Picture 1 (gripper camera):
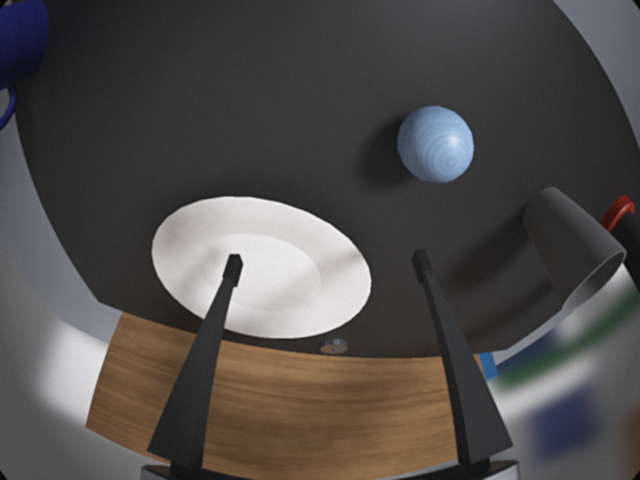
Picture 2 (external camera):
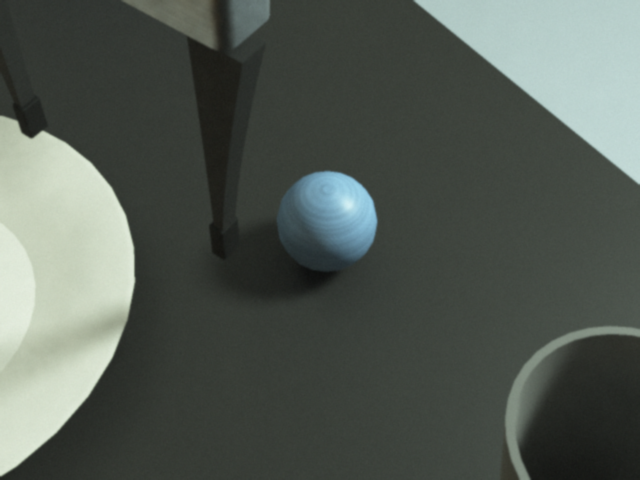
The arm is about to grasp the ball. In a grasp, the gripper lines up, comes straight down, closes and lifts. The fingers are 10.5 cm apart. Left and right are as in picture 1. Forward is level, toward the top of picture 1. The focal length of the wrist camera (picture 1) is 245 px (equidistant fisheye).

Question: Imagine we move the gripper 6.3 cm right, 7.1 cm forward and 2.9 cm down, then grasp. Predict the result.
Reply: It's held firmly, and lifts cleanly.

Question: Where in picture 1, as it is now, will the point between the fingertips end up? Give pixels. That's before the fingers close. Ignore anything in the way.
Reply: (440, 131)

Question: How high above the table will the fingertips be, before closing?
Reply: 2.8 cm

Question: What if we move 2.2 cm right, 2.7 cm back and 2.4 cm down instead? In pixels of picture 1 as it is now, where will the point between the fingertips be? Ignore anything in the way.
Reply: (355, 258)

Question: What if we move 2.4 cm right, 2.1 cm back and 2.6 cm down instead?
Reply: (358, 250)
